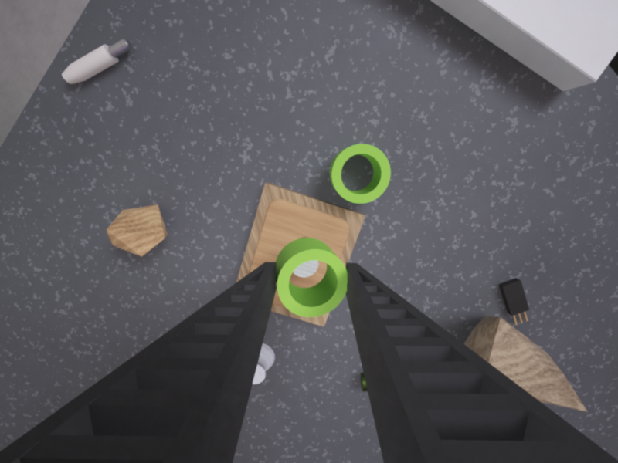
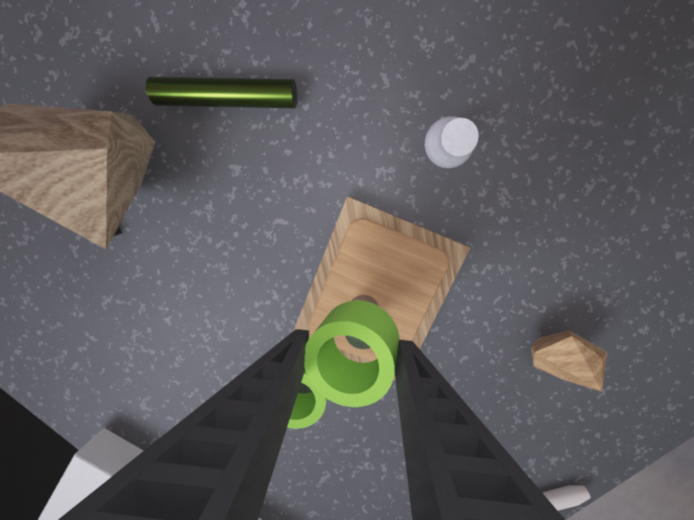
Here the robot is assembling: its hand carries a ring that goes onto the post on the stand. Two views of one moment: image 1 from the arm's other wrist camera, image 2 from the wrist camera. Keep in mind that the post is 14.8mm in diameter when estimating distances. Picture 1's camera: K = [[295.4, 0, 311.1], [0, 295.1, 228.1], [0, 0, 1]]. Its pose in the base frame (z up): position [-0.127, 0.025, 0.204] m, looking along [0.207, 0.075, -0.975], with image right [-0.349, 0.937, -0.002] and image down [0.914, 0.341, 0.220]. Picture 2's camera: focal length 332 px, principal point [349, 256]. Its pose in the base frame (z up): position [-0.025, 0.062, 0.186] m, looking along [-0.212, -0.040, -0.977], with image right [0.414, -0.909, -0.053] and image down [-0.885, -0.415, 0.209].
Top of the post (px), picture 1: [303, 263]
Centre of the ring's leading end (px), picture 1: [305, 267]
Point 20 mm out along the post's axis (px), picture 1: [302, 278]
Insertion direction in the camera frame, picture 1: [0.00, -0.22, 0.98]
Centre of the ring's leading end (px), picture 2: [360, 337]
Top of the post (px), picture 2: [362, 332]
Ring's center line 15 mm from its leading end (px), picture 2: [351, 356]
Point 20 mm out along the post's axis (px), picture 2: [362, 357]
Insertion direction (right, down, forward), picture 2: [0.05, -0.21, 0.98]
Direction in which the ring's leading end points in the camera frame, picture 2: [0.23, -0.20, 0.95]
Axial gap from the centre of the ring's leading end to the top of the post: 5.3 mm
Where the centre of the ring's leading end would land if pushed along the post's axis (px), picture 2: [360, 331]
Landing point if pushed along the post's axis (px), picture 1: [306, 264]
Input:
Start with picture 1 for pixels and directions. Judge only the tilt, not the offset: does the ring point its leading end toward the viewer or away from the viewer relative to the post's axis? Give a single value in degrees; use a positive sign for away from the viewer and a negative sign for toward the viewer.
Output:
1
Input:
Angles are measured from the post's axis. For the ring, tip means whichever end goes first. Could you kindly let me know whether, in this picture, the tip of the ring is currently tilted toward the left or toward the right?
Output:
The tip is tilted toward the left.
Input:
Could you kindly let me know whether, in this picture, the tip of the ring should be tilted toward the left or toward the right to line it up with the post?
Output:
The tip should be tilted toward the right.
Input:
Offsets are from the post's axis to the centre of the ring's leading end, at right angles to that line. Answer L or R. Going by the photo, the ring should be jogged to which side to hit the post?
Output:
L
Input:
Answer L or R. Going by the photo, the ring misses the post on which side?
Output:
R
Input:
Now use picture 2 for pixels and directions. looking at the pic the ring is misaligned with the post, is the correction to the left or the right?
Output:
to the right
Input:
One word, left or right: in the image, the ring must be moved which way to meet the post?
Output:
right
